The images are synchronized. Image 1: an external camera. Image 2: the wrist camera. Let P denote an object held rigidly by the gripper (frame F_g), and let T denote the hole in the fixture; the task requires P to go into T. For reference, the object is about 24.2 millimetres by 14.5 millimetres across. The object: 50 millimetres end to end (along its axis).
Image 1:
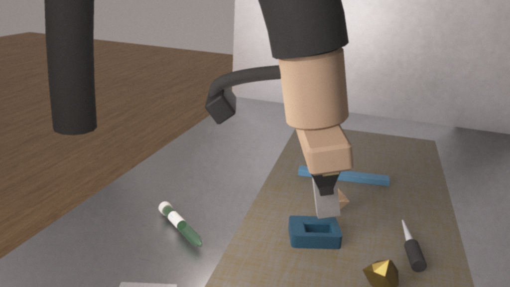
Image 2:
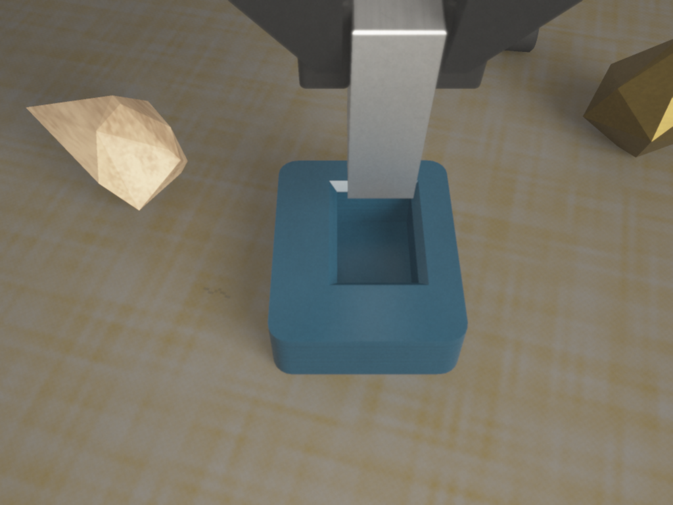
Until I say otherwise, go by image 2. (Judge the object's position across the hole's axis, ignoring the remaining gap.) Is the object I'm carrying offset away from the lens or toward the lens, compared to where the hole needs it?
It's offset away from the lens.
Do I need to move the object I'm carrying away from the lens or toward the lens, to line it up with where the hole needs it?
I need to move it toward the lens.
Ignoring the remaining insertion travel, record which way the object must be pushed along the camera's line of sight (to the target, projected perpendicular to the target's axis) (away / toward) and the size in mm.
Toward, 8.8 mm
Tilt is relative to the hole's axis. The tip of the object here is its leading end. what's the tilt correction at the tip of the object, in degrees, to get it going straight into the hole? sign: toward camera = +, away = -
+11°
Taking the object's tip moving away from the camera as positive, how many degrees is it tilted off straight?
11°
